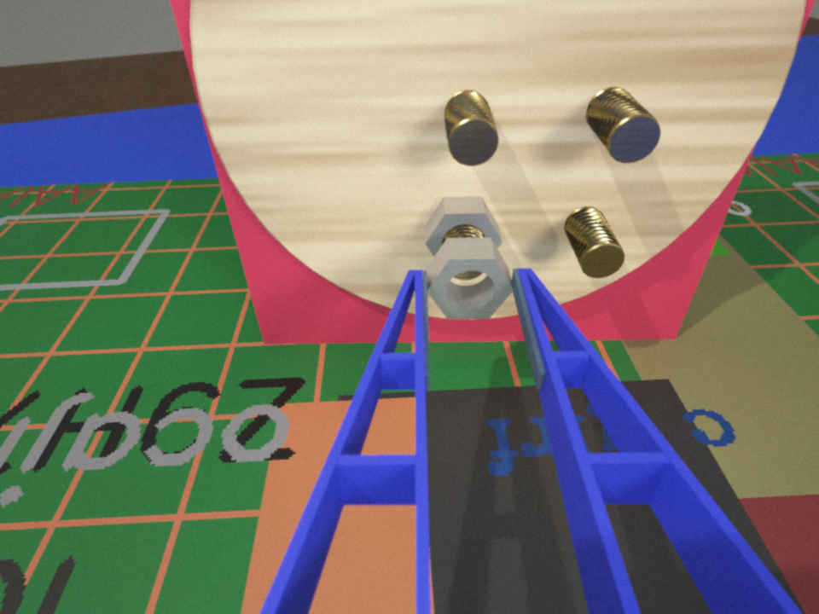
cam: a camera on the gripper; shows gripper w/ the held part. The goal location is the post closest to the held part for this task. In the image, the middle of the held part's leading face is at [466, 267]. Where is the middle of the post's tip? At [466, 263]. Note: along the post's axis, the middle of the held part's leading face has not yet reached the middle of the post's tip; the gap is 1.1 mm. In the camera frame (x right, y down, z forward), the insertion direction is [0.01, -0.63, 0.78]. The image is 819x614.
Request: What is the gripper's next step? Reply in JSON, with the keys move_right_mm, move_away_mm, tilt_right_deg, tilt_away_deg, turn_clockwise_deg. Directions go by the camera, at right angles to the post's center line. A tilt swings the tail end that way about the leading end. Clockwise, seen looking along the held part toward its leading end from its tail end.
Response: {"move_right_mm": 0.0, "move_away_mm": -0.2, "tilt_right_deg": 0, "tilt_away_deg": 0, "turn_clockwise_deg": 0}
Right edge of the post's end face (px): [487, 260]
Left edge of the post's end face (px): [445, 267]
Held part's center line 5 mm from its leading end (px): [468, 280]
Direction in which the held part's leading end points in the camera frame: [0.01, -0.63, 0.78]
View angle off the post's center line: 35°
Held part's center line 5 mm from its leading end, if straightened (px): [468, 280]
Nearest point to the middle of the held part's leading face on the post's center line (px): [467, 266]
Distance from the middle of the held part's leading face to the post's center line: 0.0002 m
